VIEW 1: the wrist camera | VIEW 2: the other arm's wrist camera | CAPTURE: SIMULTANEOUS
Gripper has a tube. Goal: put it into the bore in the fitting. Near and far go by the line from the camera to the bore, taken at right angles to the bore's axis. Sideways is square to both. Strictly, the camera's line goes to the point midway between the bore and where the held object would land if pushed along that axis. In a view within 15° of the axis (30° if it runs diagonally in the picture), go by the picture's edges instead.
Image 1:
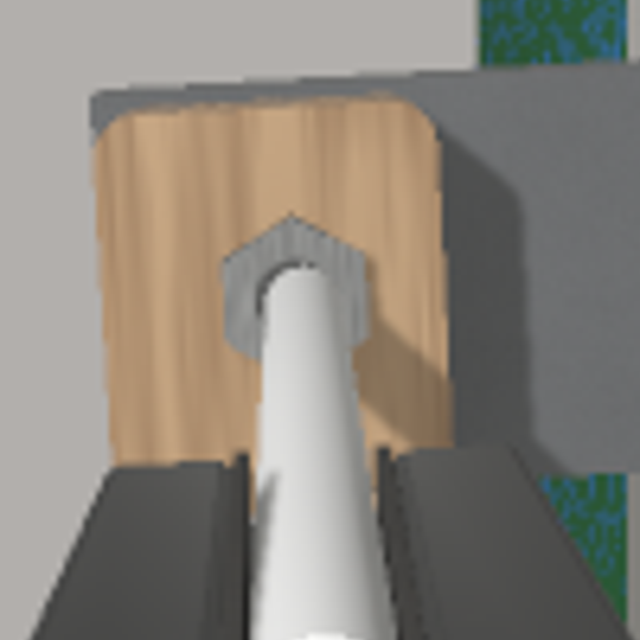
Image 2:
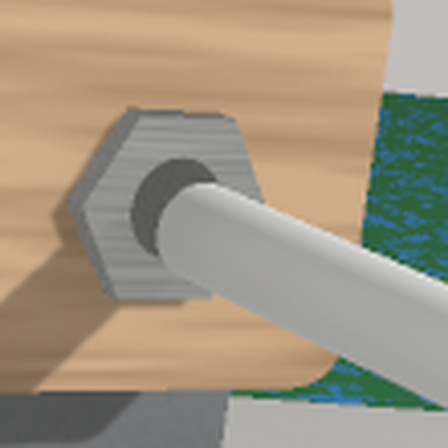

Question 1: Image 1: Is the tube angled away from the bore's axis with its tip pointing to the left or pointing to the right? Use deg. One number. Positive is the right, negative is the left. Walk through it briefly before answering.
Tip at [304, 304]
50 mm back along its center line: [309, 411]
If it were straight, that would be at [309, 402]
The difference has a component of 0.3 px to the right
At about 14.75 px/mm, that's 0.3 / 14.75 = 0.0 mm
Its tail end leans asin(0.0 / 50) = 0° that way
=> 0
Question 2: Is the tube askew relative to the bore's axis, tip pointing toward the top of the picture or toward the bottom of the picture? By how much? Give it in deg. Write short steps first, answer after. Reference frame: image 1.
Tip at [304, 304]
50 mm back along its center line: [309, 411]
If it were straight, that would be at [309, 402]
The difference has a component of 9.1 px toward the bottom of the picture
At about 14.58 px/mm, that's 9.1 / 14.58 = 0.6 mm
Its tail end leans asin(0.6 / 50) = 1° that way, so its tip points toward the top of the picture
=> 1° up
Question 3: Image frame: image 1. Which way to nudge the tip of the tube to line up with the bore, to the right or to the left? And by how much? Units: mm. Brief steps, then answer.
Tip at [304, 304], bore at [295, 300]
Gap along the axis ≈ 3.3 mm
Pushed straight in, it lands at [303, 299]
Its miss has a component of 8.5 px to the right
Scale that way ≈ 11.17 px/mm
Offset = 8.5 / 11.17 = 0.8 mm
=> 0.8 mm left
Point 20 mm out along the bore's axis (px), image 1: [296, 332]
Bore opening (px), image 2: [176, 209]
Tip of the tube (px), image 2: [200, 231]
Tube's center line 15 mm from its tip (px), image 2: [317, 285]
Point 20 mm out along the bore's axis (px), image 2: [336, 280]
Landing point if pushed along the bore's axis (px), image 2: [175, 220]
